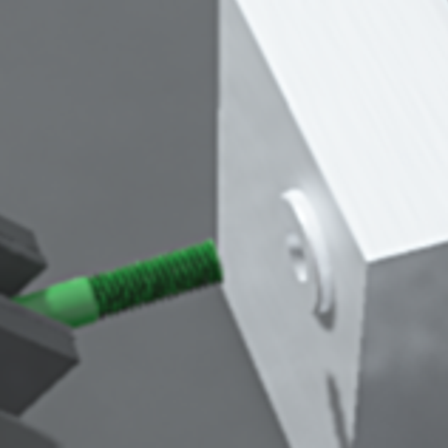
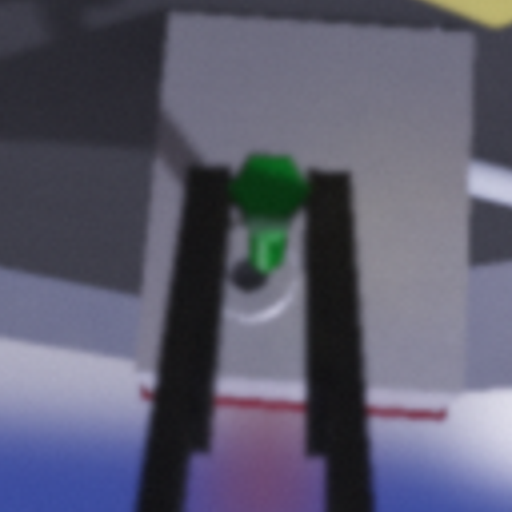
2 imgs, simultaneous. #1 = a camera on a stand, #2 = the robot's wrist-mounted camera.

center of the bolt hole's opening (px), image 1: [296, 254]
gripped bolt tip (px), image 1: [217, 261]
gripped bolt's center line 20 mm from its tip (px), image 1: [63, 308]
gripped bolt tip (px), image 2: [267, 254]
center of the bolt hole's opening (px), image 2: [248, 272]
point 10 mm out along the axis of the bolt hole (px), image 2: [248, 259]
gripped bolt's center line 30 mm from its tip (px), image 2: [268, 193]
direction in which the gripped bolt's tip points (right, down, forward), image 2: [0.00, 0.31, 0.95]
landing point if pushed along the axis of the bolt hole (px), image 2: [267, 267]
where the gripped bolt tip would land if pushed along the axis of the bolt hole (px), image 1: [288, 243]
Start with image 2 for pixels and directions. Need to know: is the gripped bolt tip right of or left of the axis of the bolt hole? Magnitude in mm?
right, 3.0 mm
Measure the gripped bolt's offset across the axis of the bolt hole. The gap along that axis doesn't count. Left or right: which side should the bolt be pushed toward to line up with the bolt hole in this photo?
left
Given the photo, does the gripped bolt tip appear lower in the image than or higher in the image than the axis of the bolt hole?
higher
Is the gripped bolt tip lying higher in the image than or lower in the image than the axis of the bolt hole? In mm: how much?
higher, 0.9 mm
